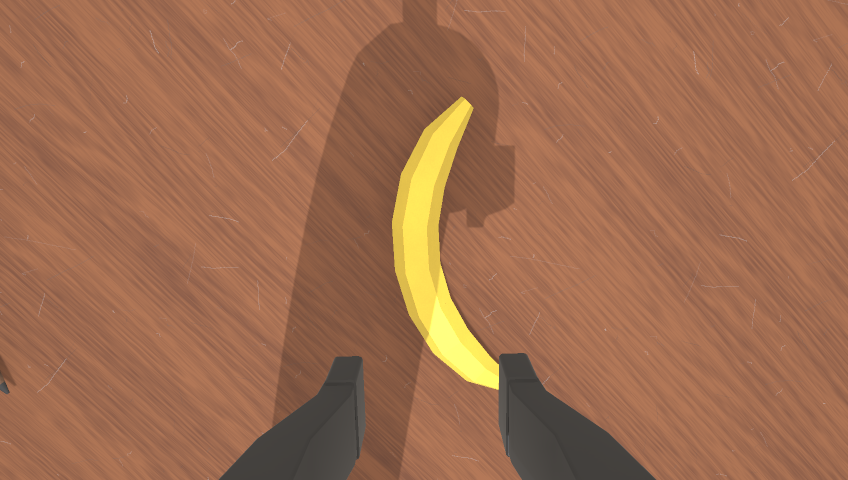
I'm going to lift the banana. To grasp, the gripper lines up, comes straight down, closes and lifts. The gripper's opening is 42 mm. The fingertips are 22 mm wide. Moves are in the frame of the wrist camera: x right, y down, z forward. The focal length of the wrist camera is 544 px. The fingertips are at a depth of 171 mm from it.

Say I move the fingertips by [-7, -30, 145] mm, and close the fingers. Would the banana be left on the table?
Yes
